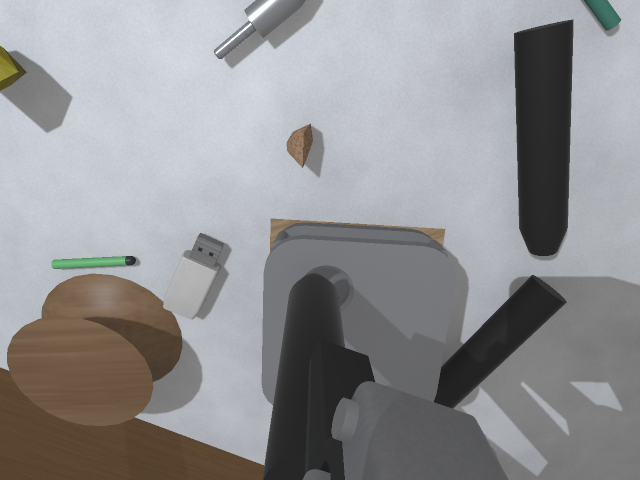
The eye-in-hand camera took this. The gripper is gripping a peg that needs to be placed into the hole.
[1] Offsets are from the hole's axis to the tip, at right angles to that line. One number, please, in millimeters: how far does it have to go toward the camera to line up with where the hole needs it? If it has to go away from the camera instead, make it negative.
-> -4.8 mm
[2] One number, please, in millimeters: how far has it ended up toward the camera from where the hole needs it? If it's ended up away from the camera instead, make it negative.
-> +4.8 mm
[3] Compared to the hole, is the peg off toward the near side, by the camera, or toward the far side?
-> Toward the near side, 4.8 mm.
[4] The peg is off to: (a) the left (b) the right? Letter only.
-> a
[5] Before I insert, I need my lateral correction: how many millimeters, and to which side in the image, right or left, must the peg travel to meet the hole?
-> 5.2 mm, right
